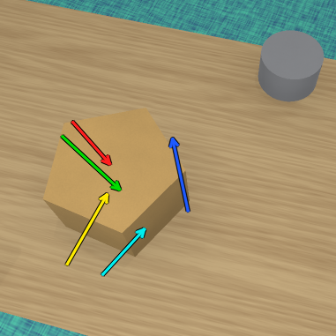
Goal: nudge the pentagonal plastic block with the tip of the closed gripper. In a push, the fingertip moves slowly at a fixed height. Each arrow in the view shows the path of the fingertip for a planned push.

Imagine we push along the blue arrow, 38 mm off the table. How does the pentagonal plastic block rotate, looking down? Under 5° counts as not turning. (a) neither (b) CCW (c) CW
b
